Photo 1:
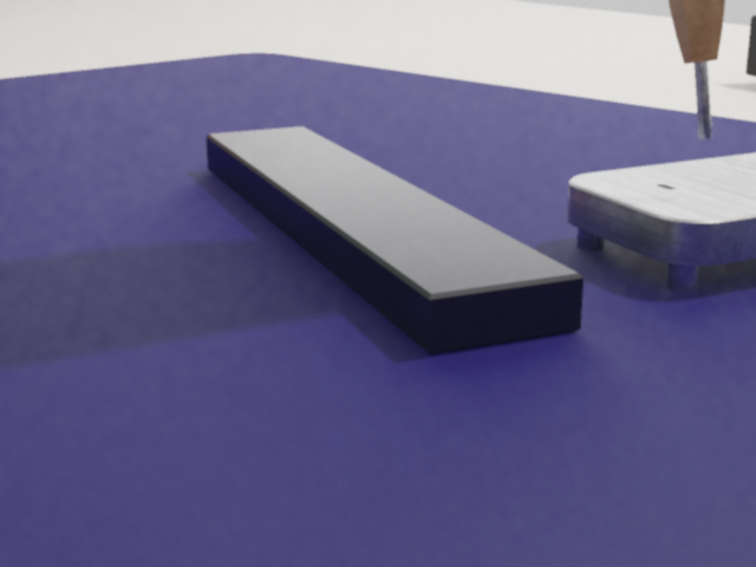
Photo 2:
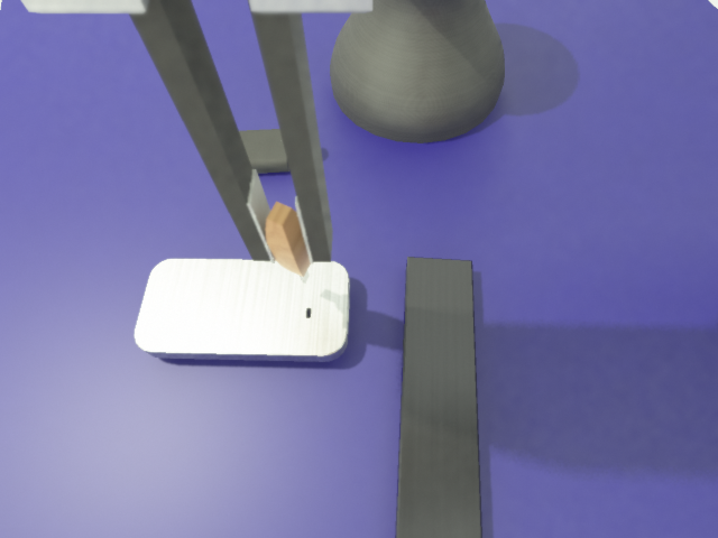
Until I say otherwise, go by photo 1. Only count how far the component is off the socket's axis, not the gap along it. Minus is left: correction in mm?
-6 mm
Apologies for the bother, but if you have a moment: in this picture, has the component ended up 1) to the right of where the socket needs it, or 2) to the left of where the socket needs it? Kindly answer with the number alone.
1
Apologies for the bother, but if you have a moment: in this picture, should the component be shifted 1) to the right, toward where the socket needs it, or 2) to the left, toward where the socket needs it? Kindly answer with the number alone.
2
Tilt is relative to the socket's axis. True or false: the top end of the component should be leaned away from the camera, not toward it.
False
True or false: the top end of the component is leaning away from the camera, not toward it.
True
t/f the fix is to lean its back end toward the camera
true
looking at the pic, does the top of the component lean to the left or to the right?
left
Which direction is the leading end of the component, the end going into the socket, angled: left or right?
right
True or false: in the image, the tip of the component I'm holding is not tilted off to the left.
True
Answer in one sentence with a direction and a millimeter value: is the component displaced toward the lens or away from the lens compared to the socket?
It is displaced 6 mm toward the lens.
